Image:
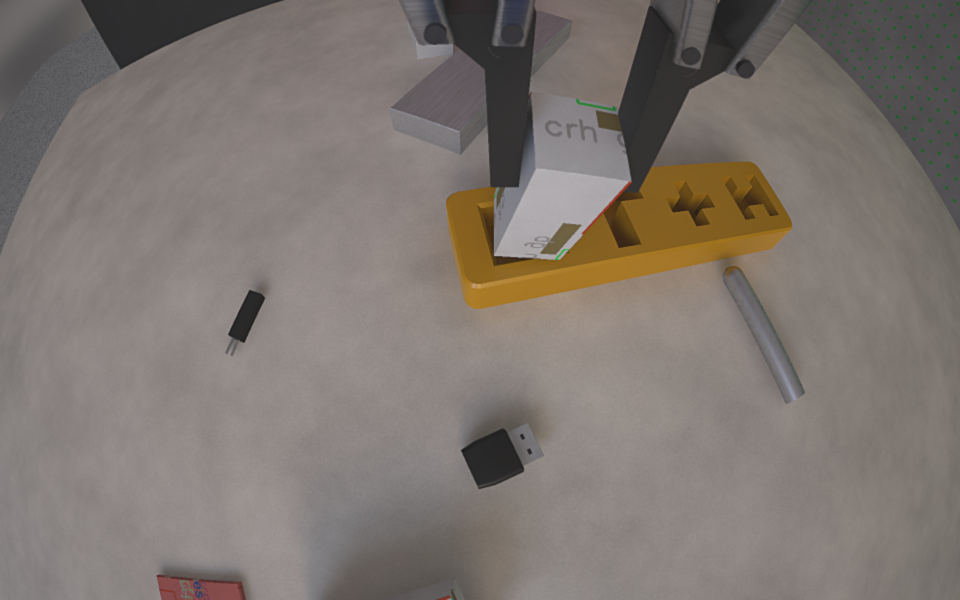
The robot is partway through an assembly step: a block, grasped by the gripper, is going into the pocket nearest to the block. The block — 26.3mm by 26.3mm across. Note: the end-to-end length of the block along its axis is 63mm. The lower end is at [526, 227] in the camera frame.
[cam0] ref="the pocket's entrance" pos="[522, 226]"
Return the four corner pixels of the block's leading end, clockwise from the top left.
[493, 195], [555, 201], [559, 260], [493, 255]
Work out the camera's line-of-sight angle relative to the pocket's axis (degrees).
36°
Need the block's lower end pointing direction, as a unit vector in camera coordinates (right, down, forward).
[-0.13, 0.24, 0.96]
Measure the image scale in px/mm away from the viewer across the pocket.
1.9
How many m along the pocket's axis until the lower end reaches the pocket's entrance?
0.0055 m
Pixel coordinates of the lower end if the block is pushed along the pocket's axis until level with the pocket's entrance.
[524, 234]
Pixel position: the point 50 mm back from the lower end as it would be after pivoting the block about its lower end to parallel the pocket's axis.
[542, 133]
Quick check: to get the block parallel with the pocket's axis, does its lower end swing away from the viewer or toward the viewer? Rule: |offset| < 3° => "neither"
Toward
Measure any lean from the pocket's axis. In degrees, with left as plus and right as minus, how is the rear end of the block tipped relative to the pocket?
-9°
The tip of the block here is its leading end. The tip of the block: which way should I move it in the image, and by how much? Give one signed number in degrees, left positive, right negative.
-9°
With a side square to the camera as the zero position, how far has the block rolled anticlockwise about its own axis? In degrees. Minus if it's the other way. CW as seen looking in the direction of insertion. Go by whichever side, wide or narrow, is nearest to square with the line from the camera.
29
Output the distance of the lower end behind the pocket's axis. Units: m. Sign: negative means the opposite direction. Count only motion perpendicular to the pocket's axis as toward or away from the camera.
-0.0037
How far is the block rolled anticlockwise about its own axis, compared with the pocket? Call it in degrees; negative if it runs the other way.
-12
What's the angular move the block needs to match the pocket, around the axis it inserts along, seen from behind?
12 degrees counterclockwise
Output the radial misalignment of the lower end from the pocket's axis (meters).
0.0041 m
